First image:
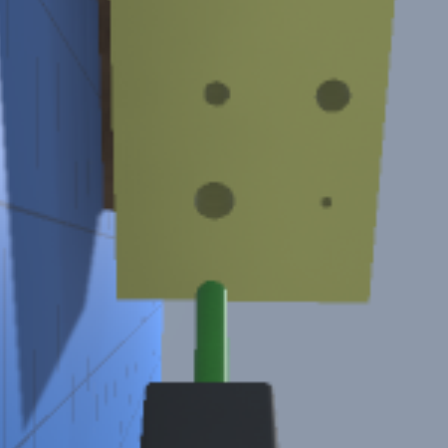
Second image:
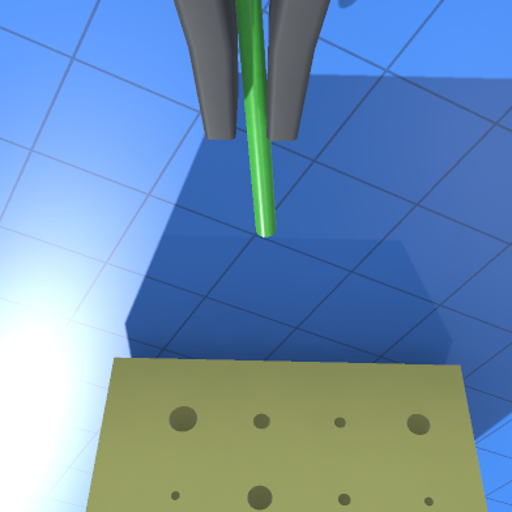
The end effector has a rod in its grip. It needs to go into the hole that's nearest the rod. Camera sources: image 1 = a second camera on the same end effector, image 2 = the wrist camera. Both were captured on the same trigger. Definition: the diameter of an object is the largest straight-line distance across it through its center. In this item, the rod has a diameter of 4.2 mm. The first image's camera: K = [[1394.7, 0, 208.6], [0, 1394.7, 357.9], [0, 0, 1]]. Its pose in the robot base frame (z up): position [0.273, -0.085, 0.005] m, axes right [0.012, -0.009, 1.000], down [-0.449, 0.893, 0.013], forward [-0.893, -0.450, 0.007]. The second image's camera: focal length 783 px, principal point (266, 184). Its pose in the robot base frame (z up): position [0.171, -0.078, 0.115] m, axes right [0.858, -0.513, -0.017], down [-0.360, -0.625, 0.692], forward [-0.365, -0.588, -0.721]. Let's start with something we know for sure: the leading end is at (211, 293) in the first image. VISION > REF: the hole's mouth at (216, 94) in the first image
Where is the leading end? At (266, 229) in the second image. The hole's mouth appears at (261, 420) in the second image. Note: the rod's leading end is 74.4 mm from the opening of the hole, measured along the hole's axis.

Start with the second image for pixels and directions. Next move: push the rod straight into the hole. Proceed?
Not yet. Swing the rod's rear end 4° to the right, pivoting on its leading end. Shift the rod 0.8 mm toward the viewer. Then slide it straight in.
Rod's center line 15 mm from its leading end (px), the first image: (211, 358)
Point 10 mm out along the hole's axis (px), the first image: (216, 115)
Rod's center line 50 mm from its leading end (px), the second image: (249, 14)
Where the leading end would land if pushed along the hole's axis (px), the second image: (262, 417)
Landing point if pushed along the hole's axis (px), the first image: (211, 93)
